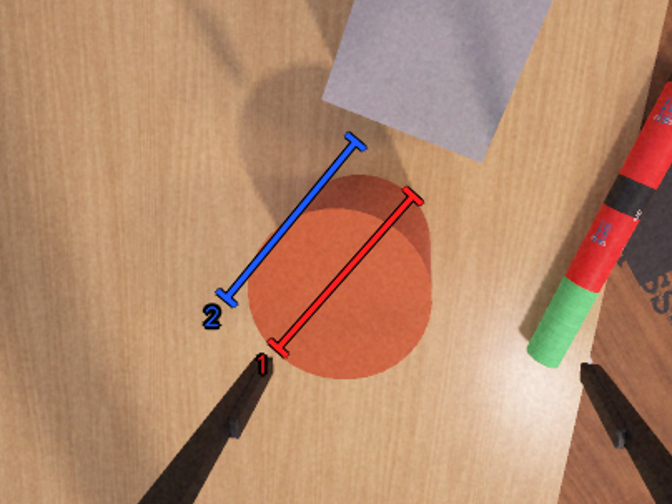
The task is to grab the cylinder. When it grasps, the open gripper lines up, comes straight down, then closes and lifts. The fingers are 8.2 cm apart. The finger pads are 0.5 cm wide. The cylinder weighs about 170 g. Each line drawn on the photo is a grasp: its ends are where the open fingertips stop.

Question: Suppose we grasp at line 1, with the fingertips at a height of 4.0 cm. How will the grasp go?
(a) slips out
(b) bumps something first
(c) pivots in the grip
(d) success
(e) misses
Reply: d
